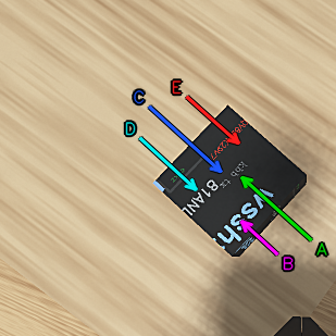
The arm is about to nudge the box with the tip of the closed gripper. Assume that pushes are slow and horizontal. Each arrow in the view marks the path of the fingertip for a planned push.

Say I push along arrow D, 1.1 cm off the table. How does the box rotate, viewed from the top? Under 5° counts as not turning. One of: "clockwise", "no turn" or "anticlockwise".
anticlockwise
